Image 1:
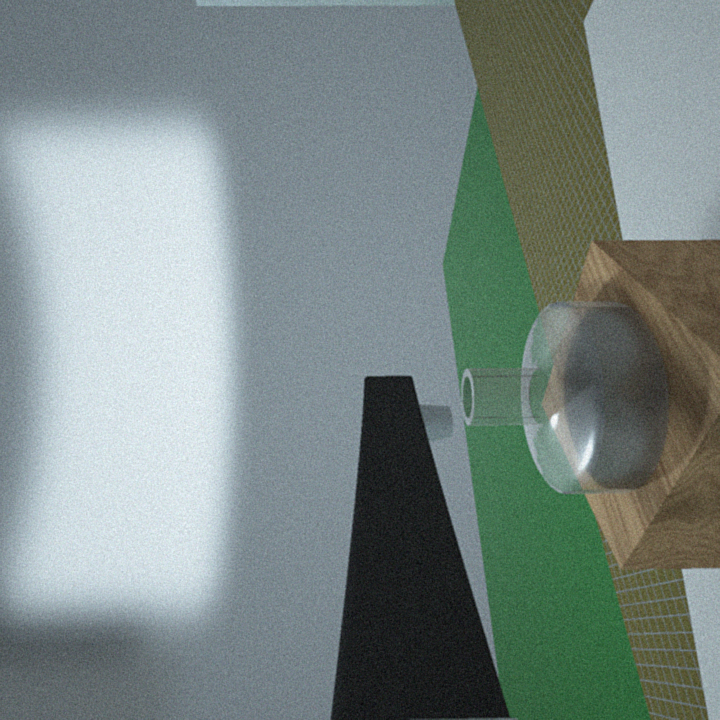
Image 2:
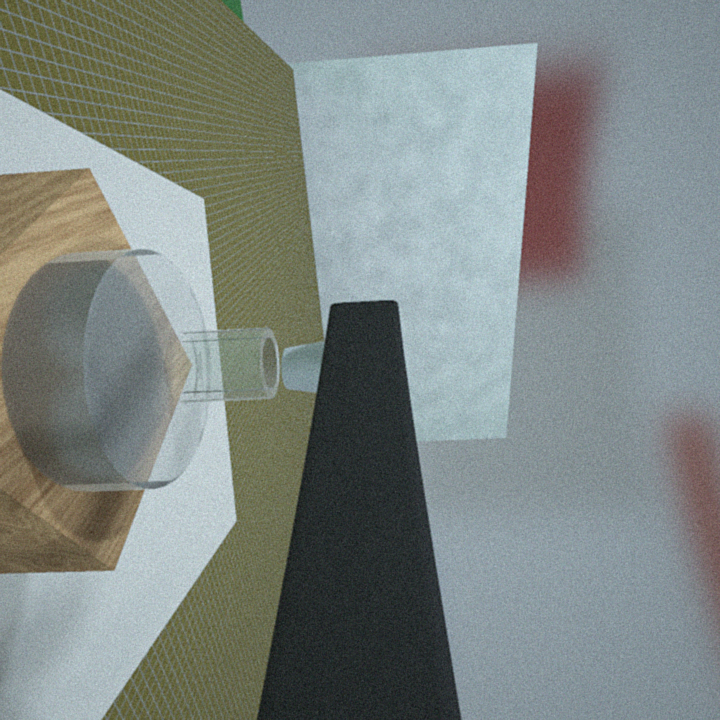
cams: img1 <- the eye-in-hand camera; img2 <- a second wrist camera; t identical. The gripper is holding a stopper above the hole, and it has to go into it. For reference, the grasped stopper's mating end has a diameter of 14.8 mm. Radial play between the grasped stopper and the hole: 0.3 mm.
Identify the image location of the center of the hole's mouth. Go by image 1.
[467, 396]

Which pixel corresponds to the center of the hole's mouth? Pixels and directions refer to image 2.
[270, 363]

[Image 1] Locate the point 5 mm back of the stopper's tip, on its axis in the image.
[435, 422]

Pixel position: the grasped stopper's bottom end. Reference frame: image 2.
[287, 368]

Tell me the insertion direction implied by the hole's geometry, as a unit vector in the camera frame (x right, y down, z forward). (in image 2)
[-1.00, 0.05, 0.05]

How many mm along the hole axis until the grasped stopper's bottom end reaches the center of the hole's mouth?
7.2 mm

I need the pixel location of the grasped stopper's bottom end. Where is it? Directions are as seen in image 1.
[449, 421]

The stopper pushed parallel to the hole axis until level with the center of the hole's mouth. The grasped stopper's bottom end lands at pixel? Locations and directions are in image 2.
[261, 369]

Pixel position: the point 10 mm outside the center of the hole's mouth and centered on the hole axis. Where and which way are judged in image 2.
[303, 361]

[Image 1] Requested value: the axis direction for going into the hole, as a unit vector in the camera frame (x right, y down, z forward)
[1.00, -0.01, 0.00]

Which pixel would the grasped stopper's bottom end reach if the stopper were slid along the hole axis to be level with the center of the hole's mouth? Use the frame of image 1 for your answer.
[469, 421]

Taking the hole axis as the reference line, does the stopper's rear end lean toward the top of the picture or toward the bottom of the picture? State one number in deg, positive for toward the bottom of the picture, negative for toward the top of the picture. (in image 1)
+3

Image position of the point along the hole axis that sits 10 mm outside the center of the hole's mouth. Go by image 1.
[440, 397]

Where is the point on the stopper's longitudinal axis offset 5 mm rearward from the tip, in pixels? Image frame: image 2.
[305, 368]

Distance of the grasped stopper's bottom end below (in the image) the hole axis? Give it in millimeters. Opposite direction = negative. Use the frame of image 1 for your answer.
+8.9

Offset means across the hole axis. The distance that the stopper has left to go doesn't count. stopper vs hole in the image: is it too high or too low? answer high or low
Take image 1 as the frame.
low

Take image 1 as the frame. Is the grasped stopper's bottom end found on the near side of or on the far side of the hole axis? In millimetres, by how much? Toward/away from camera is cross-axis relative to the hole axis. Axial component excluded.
near side, 1.9 mm

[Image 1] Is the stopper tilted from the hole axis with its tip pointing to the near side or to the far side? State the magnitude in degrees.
far side, 1°

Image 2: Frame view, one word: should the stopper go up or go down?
up

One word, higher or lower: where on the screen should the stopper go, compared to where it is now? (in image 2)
higher

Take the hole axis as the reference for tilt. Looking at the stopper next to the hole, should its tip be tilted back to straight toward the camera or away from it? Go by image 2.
Its tip should be tilted back toward the camera.

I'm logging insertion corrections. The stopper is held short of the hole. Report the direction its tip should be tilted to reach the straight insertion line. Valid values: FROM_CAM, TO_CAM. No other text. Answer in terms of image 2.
TO_CAM
